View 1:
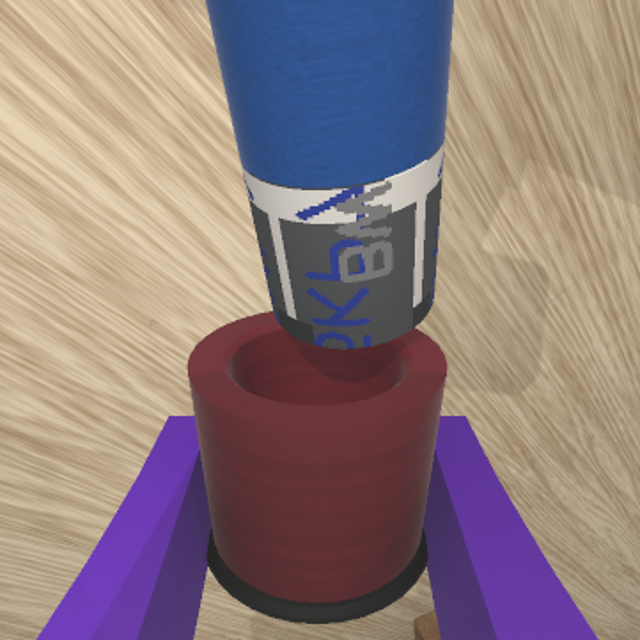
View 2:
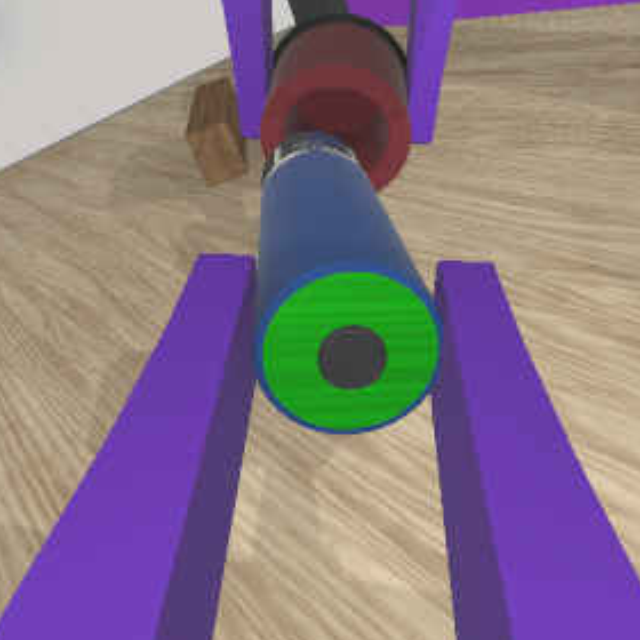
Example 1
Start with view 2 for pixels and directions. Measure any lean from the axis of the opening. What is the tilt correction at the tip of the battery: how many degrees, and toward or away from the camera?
16° toward the camera
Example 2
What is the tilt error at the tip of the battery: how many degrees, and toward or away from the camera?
16° away from the camera
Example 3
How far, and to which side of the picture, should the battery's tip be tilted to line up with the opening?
5° to the right
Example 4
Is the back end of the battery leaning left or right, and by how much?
Right, 5°
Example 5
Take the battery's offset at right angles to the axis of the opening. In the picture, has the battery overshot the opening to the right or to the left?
It has overshot to the left.
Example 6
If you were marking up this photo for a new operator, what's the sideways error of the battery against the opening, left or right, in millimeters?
Left, 3.4 mm
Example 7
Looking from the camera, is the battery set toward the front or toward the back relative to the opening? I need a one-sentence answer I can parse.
It is set toward the back.
